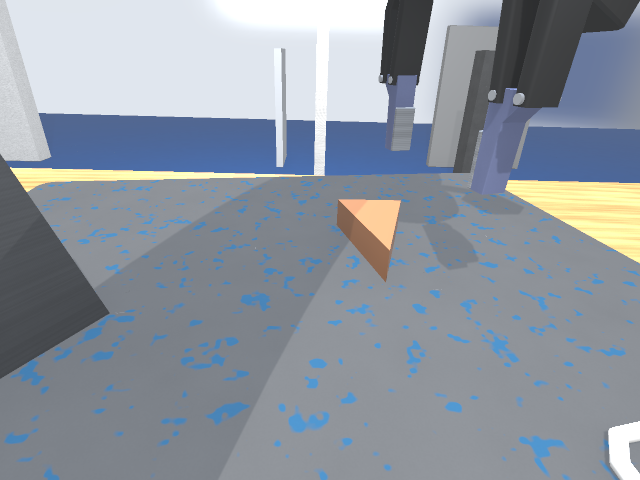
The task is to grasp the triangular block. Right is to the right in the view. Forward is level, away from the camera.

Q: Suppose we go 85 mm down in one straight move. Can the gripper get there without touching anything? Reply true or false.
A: false
